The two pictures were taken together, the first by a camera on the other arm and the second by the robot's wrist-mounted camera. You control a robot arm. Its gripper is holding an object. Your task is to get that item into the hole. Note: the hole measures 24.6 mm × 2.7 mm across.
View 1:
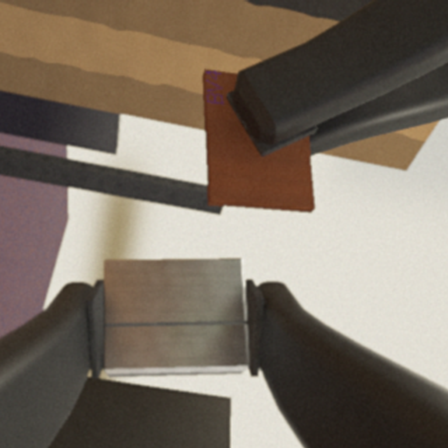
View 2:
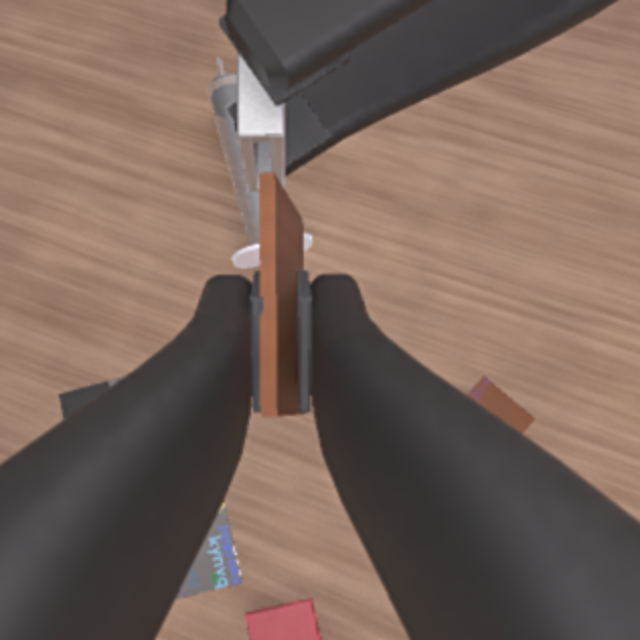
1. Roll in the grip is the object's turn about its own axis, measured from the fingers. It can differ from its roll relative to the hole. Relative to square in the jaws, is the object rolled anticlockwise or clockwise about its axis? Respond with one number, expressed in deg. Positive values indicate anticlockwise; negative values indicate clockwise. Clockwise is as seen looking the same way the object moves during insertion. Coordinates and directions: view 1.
10

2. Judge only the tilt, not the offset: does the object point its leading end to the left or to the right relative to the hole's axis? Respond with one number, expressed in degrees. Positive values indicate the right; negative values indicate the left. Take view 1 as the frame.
0

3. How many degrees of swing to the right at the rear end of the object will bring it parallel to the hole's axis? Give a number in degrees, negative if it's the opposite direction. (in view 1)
0

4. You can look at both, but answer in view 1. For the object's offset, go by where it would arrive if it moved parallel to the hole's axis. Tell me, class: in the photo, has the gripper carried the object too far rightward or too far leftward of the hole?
It has carried it too far rightward.

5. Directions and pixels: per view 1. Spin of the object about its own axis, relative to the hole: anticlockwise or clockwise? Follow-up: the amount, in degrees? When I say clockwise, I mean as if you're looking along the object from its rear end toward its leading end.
10° anticlockwise

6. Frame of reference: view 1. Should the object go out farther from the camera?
Yes

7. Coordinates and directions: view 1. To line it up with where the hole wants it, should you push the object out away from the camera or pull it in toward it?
Push out
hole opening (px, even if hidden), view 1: [173, 263]
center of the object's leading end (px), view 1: [262, 207]
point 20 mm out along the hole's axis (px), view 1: [171, 179]
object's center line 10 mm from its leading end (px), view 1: [259, 165]
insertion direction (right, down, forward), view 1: [0.03, 0.98, -0.20]
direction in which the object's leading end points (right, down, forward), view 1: [0.03, 0.98, -0.20]
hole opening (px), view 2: [263, 167]
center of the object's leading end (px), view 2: [283, 198]
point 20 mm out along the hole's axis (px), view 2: [264, 279]
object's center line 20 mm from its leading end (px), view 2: [284, 332]
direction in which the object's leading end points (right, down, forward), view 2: [-0.01, -1.00, 0.09]
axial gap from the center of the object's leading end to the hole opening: 11 mm
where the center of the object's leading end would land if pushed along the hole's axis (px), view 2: [282, 123]
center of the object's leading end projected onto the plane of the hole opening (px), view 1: [266, 257]

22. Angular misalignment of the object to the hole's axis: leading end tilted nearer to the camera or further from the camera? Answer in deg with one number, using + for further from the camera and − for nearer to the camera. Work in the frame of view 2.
0
